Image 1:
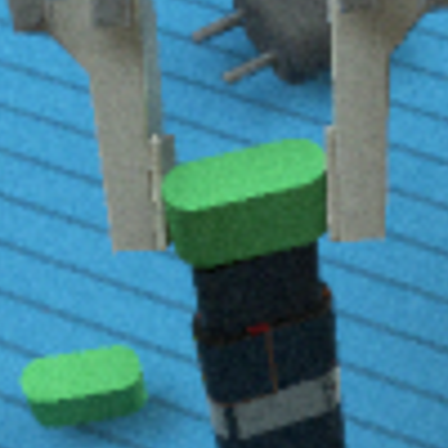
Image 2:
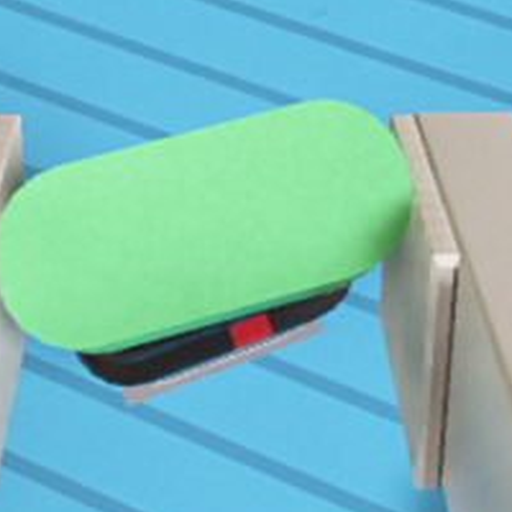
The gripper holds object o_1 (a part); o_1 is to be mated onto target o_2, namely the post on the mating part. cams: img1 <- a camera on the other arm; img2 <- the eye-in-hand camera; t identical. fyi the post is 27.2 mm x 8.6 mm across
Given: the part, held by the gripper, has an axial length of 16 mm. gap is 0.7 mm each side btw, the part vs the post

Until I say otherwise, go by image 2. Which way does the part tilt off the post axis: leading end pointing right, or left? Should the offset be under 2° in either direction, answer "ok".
ok

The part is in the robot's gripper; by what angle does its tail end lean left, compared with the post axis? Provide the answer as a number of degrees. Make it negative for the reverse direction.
0

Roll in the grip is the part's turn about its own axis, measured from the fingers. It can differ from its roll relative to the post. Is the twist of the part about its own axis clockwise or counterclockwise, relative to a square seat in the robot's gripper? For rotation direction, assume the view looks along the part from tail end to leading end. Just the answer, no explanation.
counterclockwise

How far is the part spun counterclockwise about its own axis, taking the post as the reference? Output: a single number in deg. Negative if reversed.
-5

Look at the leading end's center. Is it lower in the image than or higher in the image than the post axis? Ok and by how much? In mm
2.2 mm higher
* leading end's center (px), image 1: (252, 232)
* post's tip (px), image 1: (252, 245)
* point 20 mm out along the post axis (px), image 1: (241, 173)
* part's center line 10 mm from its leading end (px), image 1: (247, 196)
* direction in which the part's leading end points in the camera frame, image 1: [0.10, 0.59, 0.80]
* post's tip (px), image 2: (213, 273)
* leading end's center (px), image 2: (204, 242)
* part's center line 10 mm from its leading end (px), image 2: (204, 229)
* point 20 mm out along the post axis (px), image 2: (215, 253)
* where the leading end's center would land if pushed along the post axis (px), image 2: (204, 248)
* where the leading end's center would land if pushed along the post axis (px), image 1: (255, 252)
